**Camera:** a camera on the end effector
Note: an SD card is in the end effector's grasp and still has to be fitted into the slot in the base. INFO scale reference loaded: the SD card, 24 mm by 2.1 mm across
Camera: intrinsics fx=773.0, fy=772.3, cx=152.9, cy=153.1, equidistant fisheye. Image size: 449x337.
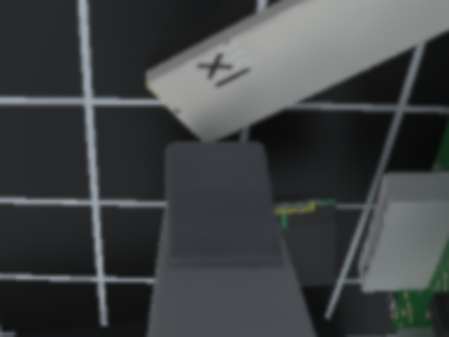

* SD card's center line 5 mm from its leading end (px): (311, 241)
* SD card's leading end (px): (336, 239)
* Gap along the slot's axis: 6.3 mm
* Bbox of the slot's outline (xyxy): [360, 188, 387, 279]

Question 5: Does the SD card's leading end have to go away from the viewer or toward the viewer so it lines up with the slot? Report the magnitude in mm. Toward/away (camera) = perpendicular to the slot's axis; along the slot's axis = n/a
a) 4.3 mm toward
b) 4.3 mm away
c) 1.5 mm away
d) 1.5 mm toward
a
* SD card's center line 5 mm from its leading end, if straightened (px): (311, 240)

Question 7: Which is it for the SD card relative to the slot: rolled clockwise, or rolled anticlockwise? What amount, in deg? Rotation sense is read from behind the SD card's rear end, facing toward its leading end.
Anticlockwise, 8°

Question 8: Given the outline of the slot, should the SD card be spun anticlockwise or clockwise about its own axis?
Clockwise
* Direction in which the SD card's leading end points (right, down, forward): [0.98, -0.09, -0.18]
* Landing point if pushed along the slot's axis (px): (367, 238)

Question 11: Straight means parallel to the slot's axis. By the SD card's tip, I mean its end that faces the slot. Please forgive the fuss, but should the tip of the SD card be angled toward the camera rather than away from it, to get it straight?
No

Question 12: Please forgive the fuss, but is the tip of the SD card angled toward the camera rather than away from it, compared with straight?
Yes
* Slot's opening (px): (373, 236)

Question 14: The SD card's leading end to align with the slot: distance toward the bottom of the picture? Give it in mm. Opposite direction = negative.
-0.4
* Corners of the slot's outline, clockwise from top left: (383, 188), (387, 201), (362, 279), (360, 266)
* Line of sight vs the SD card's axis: 87°
